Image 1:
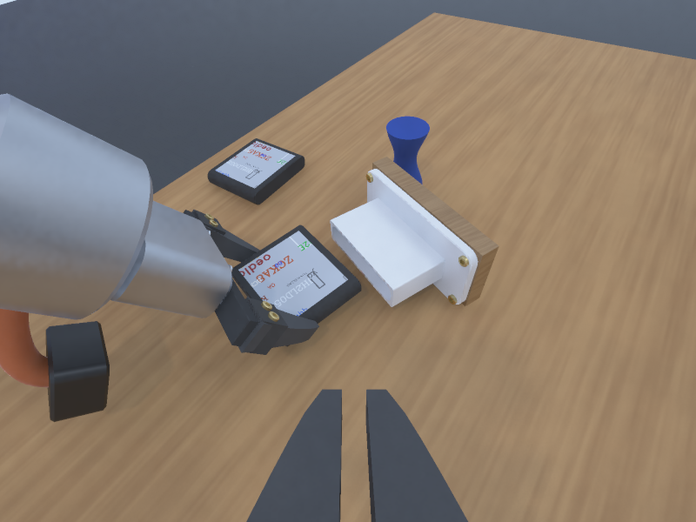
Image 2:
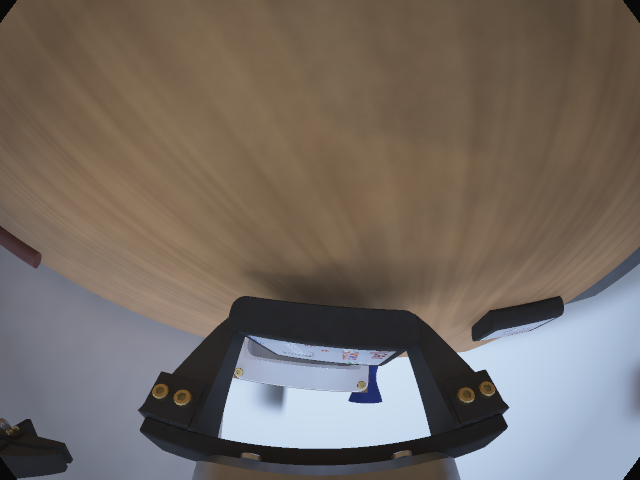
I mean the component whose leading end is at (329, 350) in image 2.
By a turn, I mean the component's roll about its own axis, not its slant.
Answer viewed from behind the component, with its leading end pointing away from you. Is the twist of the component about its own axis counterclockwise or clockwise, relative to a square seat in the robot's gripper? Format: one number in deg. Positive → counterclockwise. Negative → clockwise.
-8
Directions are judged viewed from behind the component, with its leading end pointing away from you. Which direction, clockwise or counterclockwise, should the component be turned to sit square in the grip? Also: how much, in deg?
8° counterclockwise
